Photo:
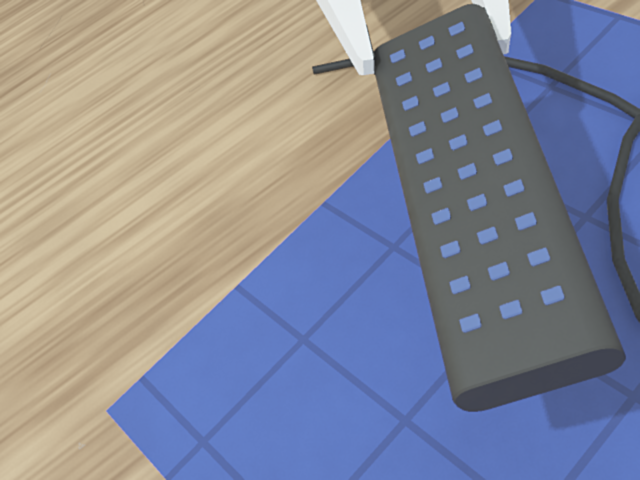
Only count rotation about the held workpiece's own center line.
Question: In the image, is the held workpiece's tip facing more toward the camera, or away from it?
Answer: Toward

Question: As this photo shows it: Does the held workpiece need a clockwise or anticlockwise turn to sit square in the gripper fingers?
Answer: Clockwise
